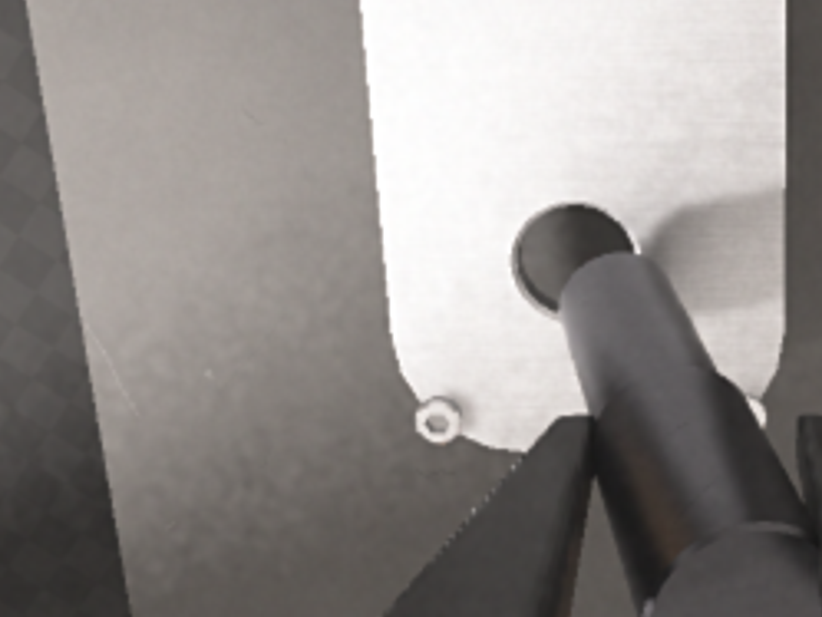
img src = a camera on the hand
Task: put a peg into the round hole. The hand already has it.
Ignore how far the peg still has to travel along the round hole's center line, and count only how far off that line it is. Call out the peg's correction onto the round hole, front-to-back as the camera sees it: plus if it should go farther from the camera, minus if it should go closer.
-1.3 mm

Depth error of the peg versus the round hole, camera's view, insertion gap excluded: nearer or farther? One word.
farther

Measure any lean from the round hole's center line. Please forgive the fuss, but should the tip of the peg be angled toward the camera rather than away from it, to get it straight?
No

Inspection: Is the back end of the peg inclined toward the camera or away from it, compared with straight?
The back end is inclined 2.7° away from the camera.

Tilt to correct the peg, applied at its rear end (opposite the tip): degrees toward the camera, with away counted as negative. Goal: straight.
2.7°

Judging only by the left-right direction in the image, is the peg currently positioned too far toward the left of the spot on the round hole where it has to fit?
No

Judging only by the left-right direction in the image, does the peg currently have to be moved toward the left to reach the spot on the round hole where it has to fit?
Yes

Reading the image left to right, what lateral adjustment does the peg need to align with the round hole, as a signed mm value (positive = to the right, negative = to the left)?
-5.8 mm

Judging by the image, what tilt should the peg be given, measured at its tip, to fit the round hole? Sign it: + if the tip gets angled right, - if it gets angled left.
15.5°

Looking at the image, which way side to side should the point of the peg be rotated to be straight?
Right
